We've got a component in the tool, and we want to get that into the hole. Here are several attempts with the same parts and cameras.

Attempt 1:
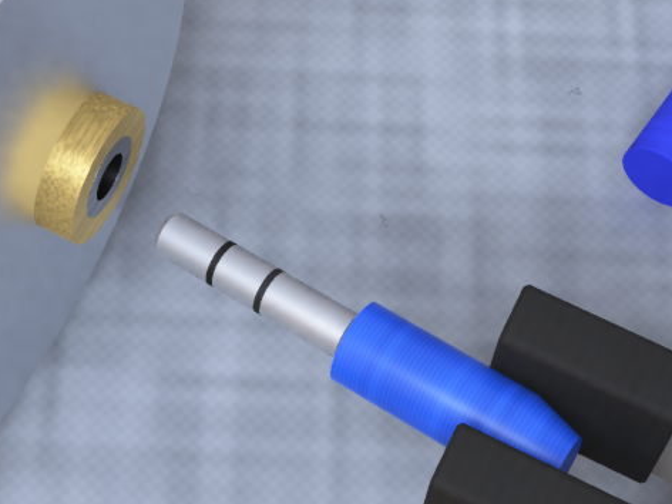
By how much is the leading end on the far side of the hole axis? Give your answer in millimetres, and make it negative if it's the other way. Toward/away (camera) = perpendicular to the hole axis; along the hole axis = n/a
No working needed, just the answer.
-1
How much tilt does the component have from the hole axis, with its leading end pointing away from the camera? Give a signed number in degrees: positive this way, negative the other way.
9
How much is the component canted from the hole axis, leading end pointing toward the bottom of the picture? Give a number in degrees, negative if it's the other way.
-4

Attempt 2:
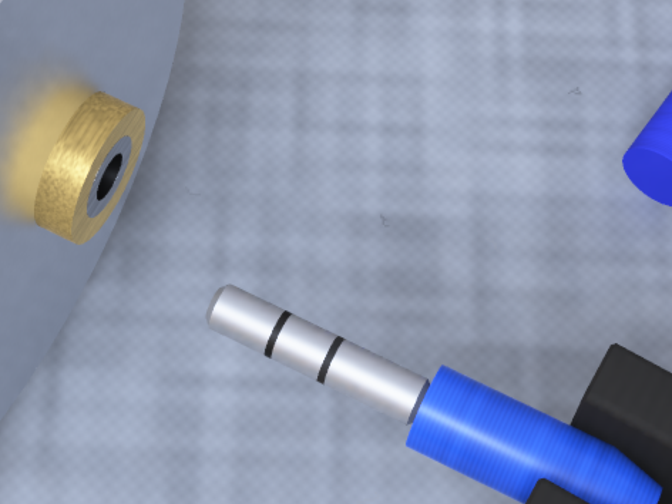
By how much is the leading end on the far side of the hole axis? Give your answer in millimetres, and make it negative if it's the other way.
-3
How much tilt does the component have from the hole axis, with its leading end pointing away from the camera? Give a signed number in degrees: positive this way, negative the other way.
0
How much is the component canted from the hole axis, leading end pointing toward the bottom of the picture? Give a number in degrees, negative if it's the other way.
0

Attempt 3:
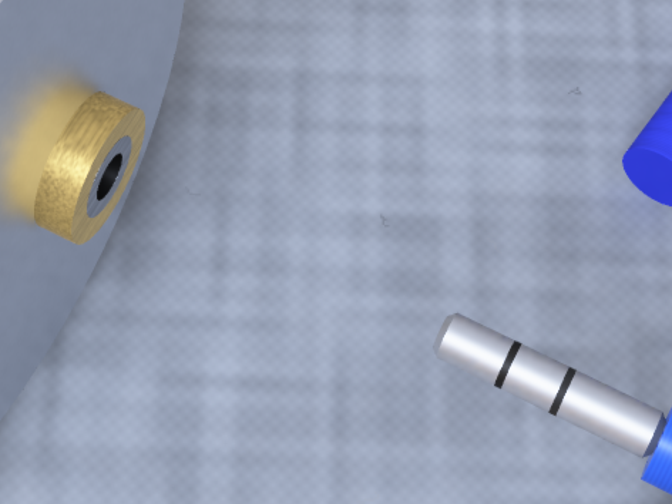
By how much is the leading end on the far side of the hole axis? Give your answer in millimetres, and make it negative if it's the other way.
0
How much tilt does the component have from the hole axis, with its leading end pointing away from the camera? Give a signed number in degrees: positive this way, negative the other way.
0
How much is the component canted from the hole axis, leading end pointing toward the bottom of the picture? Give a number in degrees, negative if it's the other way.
-1

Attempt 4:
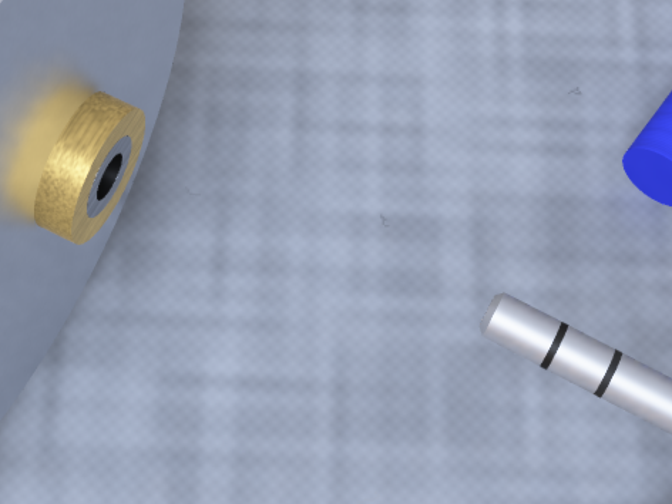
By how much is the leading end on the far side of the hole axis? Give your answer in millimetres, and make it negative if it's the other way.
1
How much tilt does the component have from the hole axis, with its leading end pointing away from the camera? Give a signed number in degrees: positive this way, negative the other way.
-4
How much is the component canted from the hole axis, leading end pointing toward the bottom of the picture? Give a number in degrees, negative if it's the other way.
-2

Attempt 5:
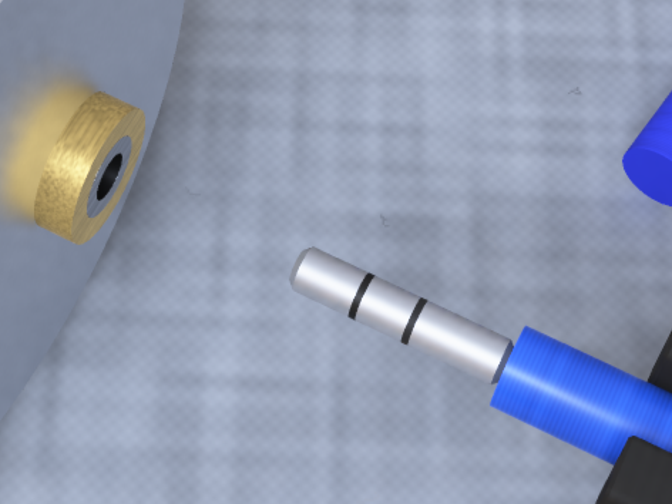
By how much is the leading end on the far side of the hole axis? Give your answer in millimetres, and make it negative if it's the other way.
0
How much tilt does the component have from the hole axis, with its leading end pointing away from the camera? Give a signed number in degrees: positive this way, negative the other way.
0
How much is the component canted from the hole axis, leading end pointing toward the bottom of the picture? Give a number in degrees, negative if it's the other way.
0

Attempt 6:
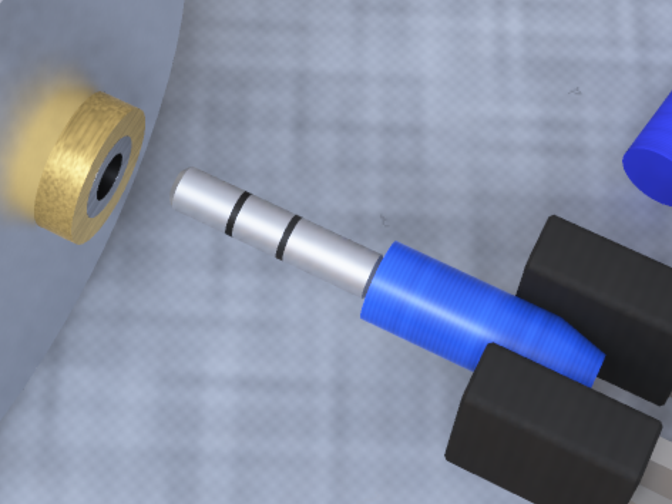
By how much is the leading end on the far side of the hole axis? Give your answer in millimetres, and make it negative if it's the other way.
2
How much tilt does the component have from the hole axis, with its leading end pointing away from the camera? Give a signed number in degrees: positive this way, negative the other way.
0
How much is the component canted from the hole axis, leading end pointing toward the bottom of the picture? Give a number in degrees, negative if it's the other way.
0

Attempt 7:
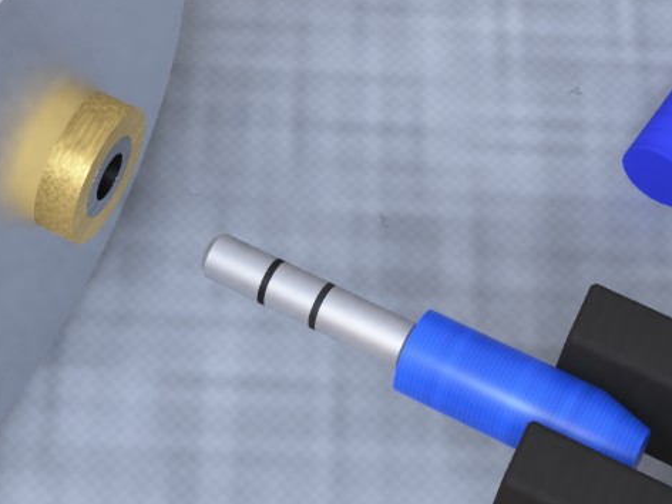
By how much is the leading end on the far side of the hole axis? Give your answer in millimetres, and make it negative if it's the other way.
-2
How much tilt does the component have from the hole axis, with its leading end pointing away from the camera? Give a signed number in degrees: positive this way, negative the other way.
7
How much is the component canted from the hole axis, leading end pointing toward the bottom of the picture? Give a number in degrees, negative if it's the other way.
0

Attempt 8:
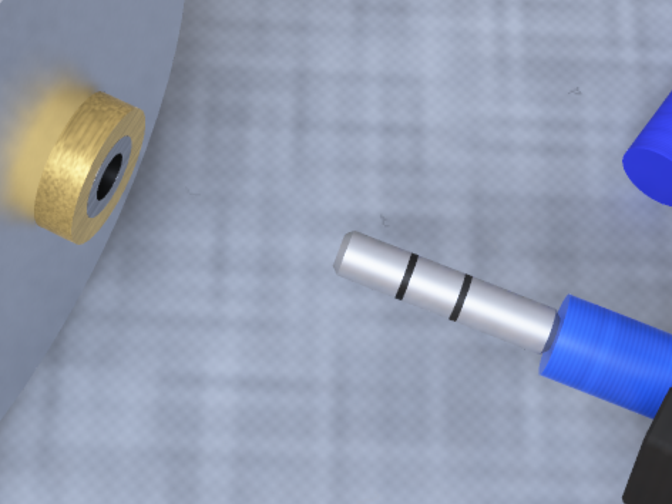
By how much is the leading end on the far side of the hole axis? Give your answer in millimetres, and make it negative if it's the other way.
2
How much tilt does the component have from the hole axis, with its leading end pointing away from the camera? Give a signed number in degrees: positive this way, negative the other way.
-8
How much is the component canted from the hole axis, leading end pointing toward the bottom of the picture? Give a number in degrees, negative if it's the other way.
4
